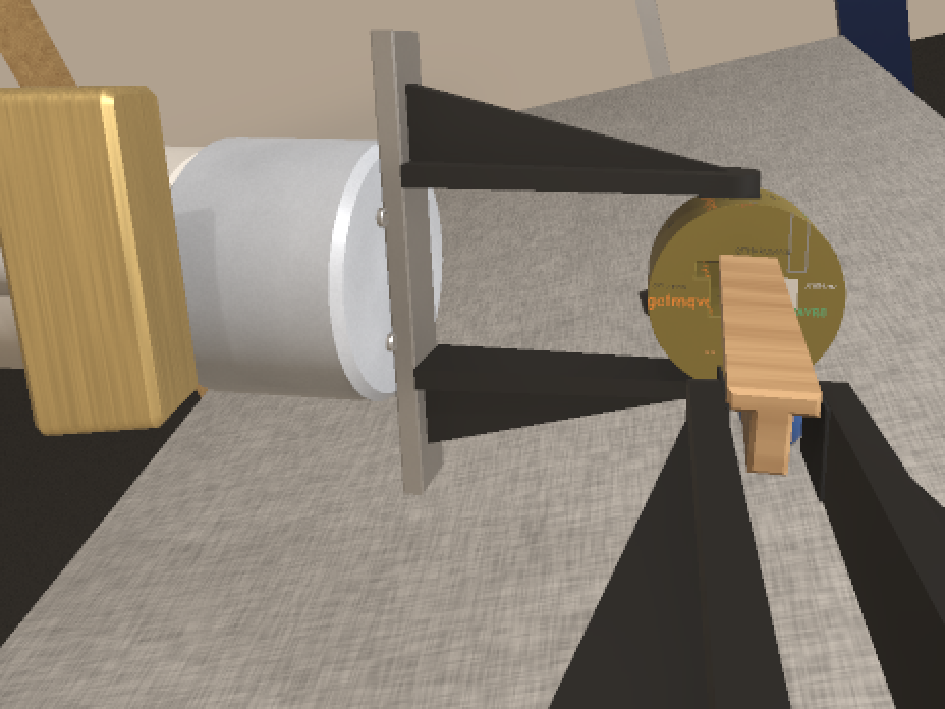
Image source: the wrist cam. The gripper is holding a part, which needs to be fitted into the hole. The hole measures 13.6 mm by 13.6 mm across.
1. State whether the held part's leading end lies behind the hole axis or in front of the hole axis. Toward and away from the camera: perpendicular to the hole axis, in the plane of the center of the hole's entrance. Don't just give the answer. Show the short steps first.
Leading end at [746, 282], hole at [723, 290]
Gap along the axis ≈ 5.5 mm
Pushed straight in, it lands at [743, 276]
Its miss has a component of 7.0 px toward the viewer
Scale that way ≈ 3.95 px/mm
Offset = 7.0 / 3.95 = 1.8 mm
Final answer: in front
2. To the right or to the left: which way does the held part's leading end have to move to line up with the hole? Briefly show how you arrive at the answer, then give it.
Leading end at [746, 282], hole at [723, 290]
Gap along the axis ≈ 5.5 mm
Pushed straight in, it lands at [743, 276]
Its miss has a component of 23.3 px to the right
Scale that way ≈ 4.15 px/mm
Offset = 23.3 / 4.15 = 5.6 mm
Final answer: left
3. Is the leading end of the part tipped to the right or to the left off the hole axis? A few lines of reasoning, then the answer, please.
Leading end at [746, 282]
50 mm back along its center line: [759, 365]
If it were straight, that would be at [778, 364]
The difference has a component of 17.9 px to the left
At about 5.78 px/mm, that's 17.9 / 5.78 = 3.1 mm
Its back end leans asin(3.1 / 50) = 4° that way, so its leading end points to the right
Final answer: right
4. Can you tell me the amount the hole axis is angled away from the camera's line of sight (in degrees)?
18°
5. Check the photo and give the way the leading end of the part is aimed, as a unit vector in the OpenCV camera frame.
[0.09, -0.25, 0.96]
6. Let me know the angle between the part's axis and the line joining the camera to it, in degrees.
17°
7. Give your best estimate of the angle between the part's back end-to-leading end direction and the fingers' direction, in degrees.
4°
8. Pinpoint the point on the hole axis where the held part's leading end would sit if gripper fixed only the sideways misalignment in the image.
[725, 296]
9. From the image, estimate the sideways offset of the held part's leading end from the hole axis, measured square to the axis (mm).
5.9 mm
